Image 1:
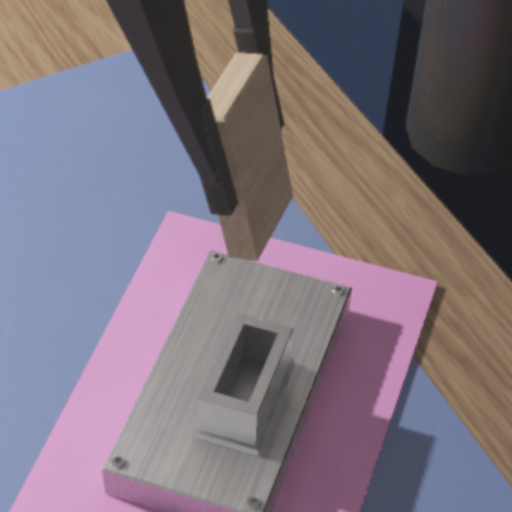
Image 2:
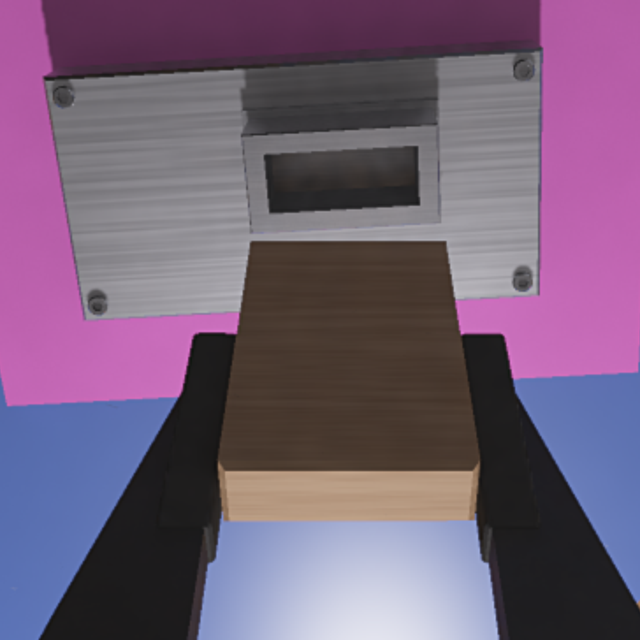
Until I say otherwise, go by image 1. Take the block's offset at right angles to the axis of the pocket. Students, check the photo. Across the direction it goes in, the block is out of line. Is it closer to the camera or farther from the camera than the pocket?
Closer
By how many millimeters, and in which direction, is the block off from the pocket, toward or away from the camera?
3.0 mm toward the camera
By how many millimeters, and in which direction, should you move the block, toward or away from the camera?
3.0 mm away from the camera
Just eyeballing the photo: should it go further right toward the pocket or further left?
It should go further left.
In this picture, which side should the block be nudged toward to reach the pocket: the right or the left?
It should be nudged toward the left.
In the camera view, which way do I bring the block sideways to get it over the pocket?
To the left
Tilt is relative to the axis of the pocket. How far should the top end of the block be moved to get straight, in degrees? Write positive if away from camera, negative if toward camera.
-4°
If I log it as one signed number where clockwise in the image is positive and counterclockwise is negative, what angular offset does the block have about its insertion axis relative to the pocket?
4°
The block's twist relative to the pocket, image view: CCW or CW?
CW
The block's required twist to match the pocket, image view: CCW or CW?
CCW
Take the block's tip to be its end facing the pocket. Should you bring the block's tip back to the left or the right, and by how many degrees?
The left, 12°
